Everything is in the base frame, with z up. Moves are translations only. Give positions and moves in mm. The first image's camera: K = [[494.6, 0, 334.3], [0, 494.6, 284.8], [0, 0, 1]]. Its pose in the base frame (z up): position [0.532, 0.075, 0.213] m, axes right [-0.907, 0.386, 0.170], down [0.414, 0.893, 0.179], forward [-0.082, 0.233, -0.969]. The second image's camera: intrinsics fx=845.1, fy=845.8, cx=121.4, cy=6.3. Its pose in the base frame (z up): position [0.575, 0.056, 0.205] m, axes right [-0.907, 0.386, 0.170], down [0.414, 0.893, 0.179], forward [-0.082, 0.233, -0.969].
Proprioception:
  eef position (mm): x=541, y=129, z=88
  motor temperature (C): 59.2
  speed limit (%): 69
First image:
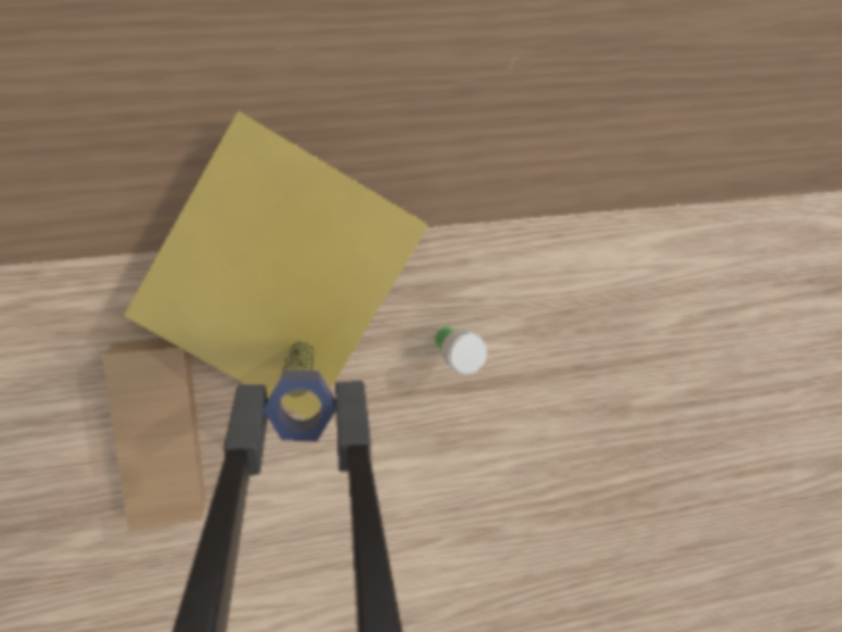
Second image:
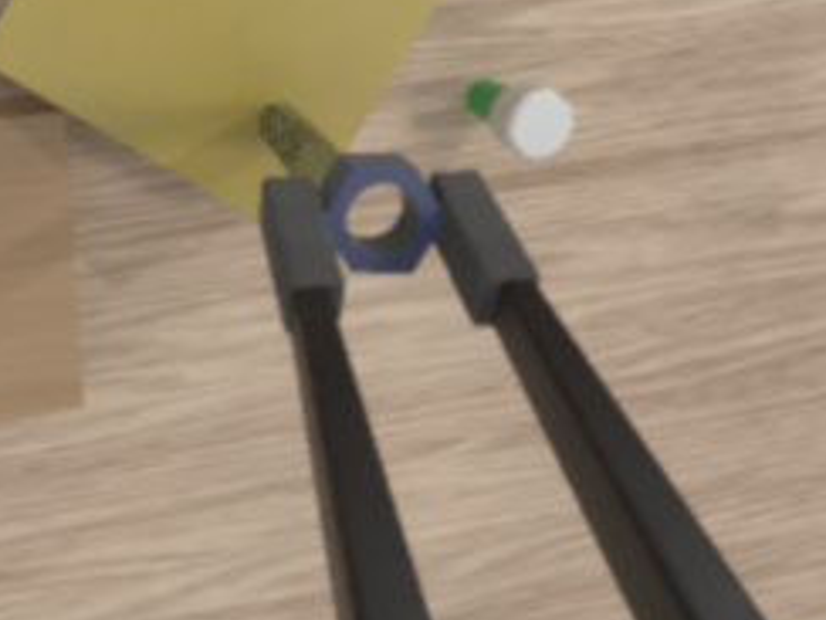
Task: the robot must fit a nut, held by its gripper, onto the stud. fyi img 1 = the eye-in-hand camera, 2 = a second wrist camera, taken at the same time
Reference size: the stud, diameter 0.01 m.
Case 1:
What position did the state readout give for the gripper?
x=541, y=129, z=88

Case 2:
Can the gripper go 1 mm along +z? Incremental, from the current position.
x=0, y=0, z=1
